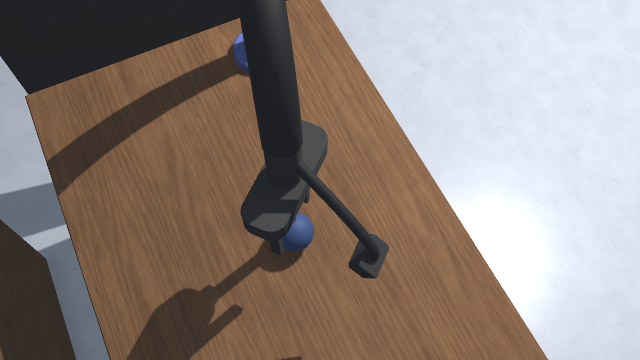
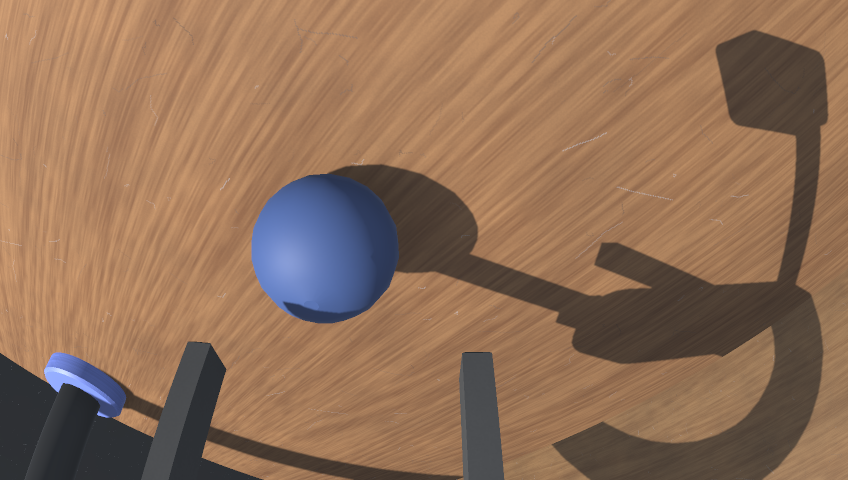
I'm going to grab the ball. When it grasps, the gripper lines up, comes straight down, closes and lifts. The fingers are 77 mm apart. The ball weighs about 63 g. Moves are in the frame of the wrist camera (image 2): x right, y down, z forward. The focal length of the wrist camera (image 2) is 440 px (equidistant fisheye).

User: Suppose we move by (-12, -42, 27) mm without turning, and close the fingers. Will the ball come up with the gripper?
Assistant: Yes
